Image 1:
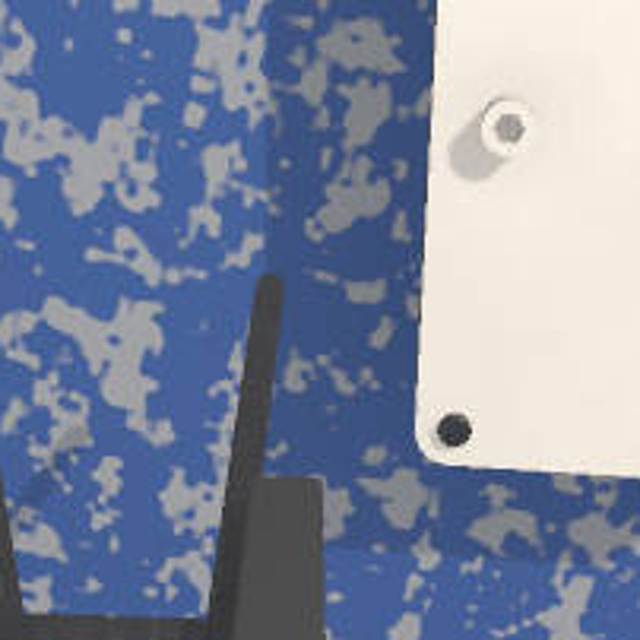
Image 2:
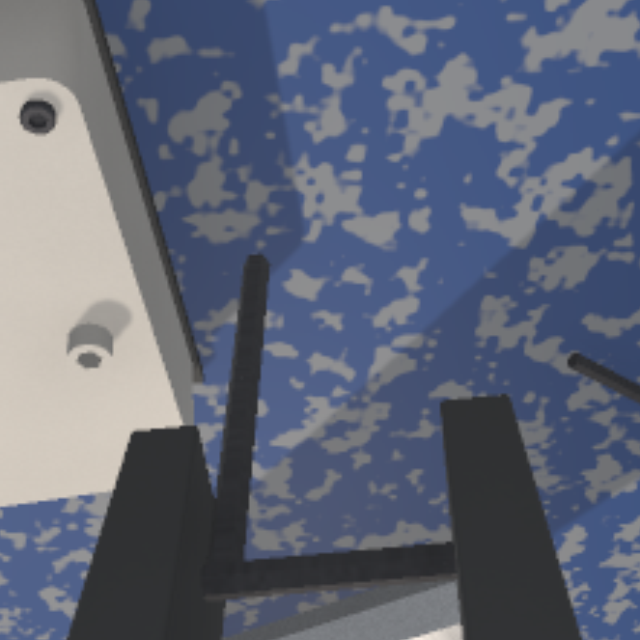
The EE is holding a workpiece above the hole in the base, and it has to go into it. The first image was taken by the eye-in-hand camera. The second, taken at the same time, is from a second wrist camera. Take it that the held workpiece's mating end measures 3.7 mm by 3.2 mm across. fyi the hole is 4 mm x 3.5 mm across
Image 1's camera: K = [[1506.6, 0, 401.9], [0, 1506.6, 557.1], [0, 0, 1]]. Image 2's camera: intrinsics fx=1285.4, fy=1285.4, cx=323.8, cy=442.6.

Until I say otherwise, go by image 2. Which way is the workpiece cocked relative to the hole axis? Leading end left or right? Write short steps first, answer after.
Leading end at (257, 264)
50 mm back along its center line: (233, 490)
If it were straight, that would be at (281, 568)
The difference has a component of 52.5 px left
At about 9.16 px/mm, that's 52.5 / 9.16 = 5.7 mm
Its back end leans asin(5.7 / 50) = 7° that way, so its leading end points right
Answer: right
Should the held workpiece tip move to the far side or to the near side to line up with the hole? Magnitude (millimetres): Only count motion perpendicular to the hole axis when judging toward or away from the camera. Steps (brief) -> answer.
Leading end at (257, 264), hole at (89, 360)
Gap along the axis ≈ 5.8 mm
Pushed straight in, it lands at (254, 235)
Its miss has a component of 123.8 px to the near side
Scale that way ≈ 4.92 px/mm
Offset = 123.8 / 4.92 = 25.2 mm
Answer: far side, 25.2 mm
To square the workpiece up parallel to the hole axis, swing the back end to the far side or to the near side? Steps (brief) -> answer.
Leading end at (257, 264)
50 mm back along its center line: (233, 490)
If it were straight, that would be at (281, 568)
The difference has a component of 65.6 px to the near side
At about 5.34 px/mm, that's 65.6 / 5.34 = 12.3 mm
Its back end leans asin(12.3 / 50) = 14° that way, so its leading end points to the far side
Answer: far side
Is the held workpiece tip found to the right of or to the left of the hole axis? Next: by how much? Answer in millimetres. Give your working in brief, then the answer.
Leading end at (257, 264), hole at (89, 360)
Gap along the axis ≈ 5.8 mm
Pushed straight in, it lands at (254, 235)
Its miss has a component of 167.2 px right
Scale that way ≈ 6.89 px/mm
Offset = 167.2 / 6.89 = 24.3 mm
Answer: right, 24.3 mm
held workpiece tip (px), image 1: (270, 283)
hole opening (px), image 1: (508, 129)
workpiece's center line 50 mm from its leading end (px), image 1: (235, 541)
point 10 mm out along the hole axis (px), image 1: (509, 144)
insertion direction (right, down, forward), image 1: [0.06, -0.44, 0.90]
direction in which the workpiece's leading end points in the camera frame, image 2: [0.01, -0.59, 0.81]
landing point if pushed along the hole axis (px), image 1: (276, 271)
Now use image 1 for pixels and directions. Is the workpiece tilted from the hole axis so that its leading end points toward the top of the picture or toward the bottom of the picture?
up
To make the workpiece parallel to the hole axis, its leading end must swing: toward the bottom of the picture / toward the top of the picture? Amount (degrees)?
down, 15°
